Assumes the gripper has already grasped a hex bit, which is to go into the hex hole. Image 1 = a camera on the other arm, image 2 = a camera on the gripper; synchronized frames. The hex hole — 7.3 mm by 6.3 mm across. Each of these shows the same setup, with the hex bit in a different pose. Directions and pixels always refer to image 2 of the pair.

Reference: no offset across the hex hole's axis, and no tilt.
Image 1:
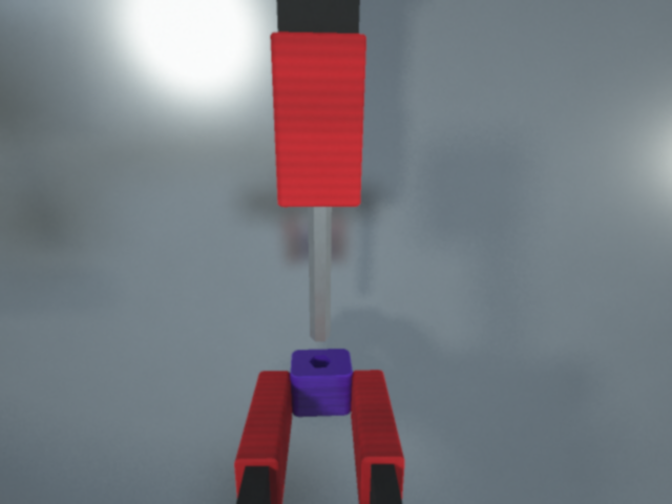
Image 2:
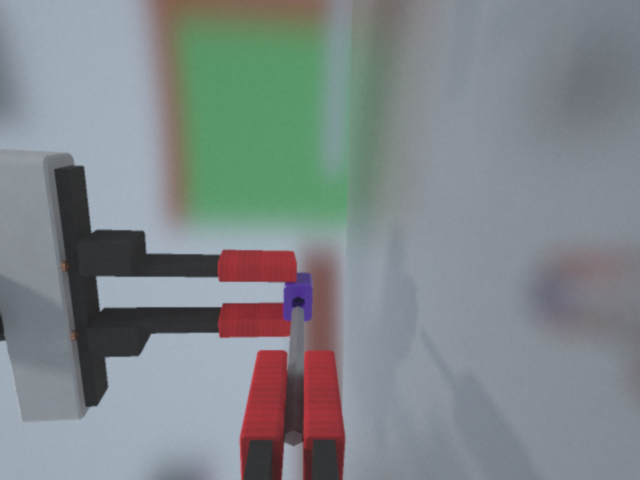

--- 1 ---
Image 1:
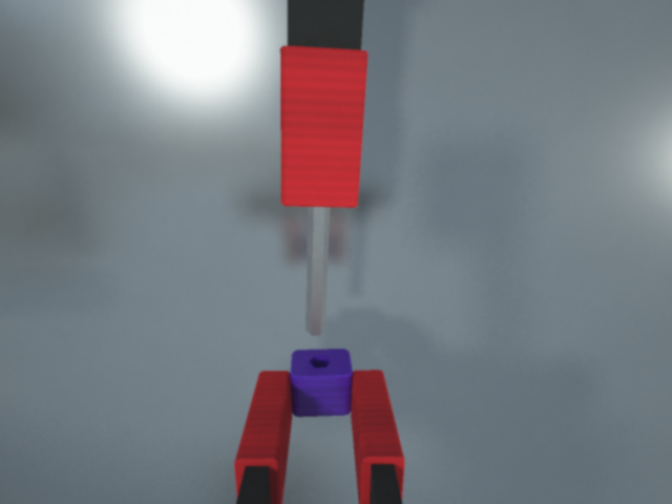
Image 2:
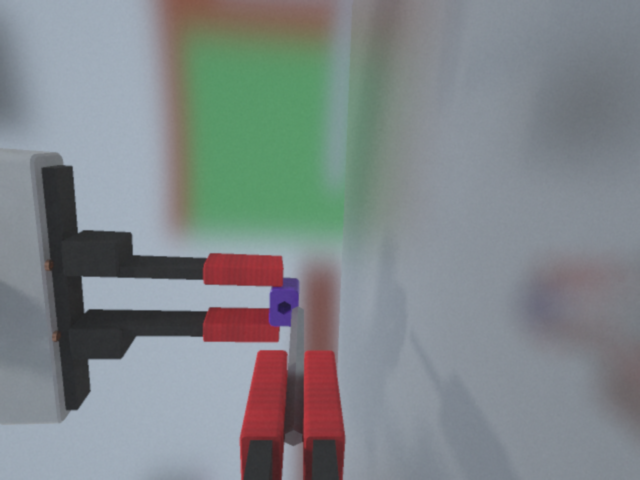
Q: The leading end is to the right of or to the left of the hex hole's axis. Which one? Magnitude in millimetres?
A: 6.6 mm right
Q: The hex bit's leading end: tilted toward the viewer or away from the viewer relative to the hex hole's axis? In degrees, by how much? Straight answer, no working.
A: 2 degrees toward
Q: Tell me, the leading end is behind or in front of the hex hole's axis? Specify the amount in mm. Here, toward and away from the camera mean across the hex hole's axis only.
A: 1.9 mm in front

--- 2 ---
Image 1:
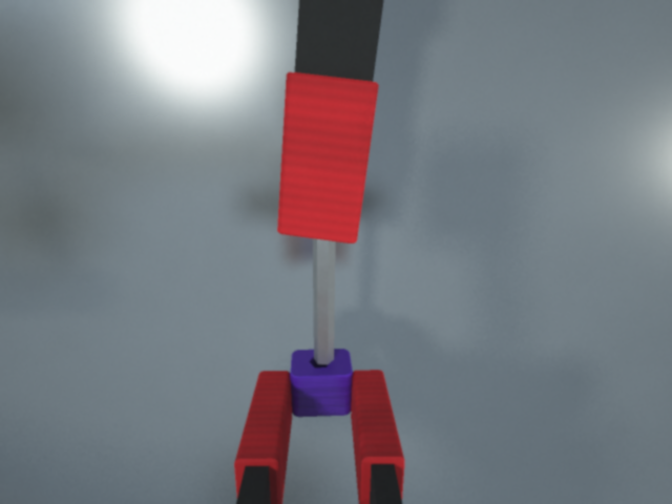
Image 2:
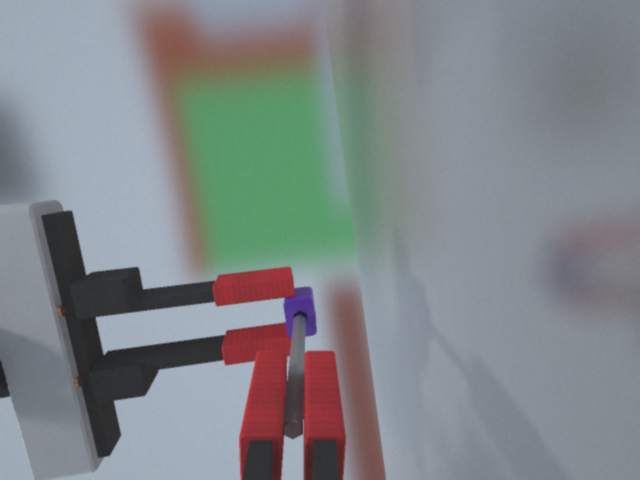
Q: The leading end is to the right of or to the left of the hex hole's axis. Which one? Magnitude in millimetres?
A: 0.3 mm left
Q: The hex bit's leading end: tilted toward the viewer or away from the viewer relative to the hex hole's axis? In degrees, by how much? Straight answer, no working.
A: 0 degrees
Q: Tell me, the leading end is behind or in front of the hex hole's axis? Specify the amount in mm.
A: 1.2 mm behind
